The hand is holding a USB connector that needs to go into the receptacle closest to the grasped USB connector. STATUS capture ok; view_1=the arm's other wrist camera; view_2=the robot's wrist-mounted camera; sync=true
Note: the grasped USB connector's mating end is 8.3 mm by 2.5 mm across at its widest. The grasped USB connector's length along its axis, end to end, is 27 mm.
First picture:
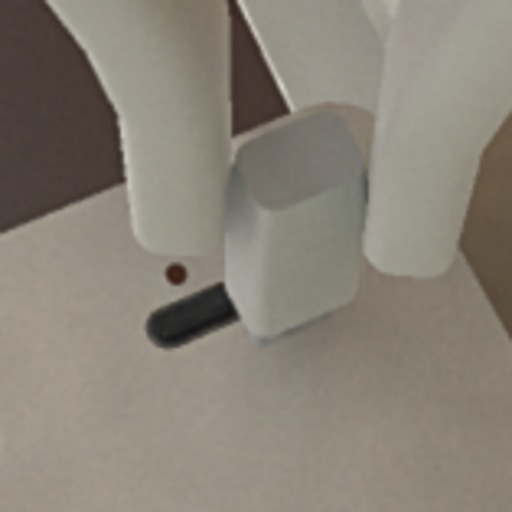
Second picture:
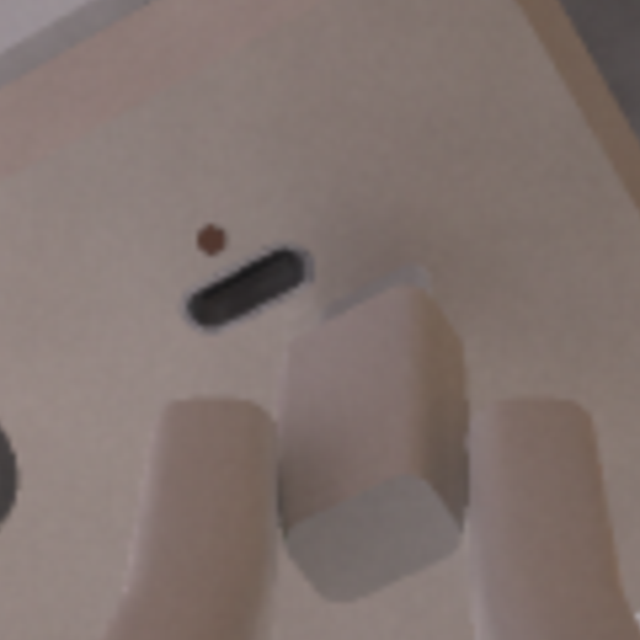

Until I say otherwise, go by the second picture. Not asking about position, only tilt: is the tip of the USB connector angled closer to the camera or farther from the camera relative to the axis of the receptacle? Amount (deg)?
0°
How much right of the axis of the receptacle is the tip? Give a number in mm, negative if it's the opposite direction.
8.4
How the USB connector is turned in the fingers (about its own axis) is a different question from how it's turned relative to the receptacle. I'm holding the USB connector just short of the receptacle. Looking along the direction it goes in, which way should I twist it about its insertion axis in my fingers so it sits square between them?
Clockwise
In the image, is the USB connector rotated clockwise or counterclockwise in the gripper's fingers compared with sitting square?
counterclockwise
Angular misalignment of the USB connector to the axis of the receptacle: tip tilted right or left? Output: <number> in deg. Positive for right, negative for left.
0
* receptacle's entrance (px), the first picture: [197, 315]
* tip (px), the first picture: [289, 322]
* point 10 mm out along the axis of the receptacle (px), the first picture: [194, 263]
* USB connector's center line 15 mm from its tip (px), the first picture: [294, 242]
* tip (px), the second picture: [373, 298]
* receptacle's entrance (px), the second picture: [247, 288]
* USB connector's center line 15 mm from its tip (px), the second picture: [373, 419]
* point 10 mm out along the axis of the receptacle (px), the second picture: [238, 366]
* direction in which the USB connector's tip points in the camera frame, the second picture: [0.00, -0.51, 0.86]
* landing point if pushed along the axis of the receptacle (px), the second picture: [373, 293]
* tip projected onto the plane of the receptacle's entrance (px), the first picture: [289, 326]
